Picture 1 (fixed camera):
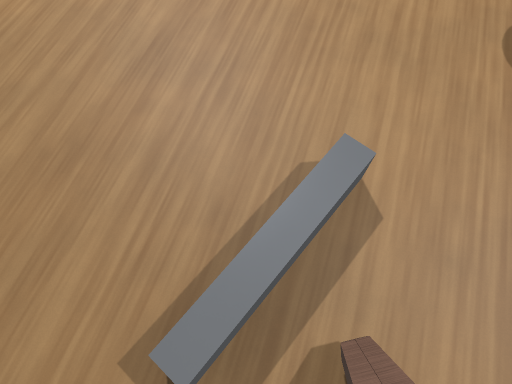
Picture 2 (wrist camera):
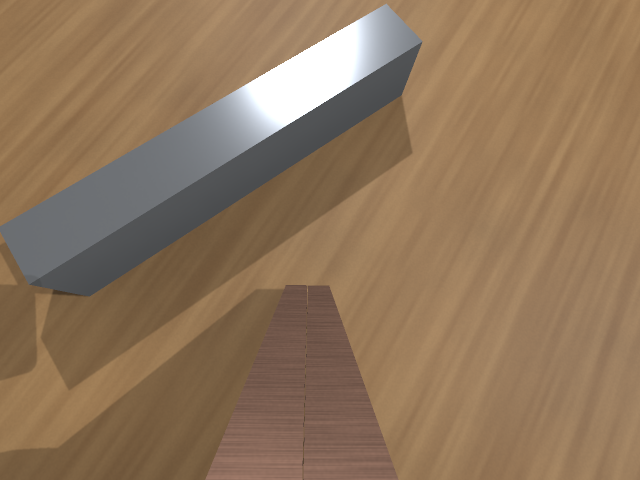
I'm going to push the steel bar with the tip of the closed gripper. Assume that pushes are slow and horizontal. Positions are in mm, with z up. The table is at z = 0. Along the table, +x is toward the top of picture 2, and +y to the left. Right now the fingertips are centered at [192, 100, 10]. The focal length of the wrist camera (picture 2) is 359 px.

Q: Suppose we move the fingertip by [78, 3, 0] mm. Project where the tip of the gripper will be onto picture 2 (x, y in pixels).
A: [302, 101]

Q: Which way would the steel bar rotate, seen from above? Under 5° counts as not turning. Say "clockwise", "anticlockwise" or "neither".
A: anticlockwise

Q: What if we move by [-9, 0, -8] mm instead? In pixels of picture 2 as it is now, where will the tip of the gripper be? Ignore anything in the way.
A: [307, 324]

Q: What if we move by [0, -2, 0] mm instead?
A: [313, 295]

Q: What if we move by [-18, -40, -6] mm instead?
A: [420, 350]

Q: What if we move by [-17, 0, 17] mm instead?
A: [306, 348]
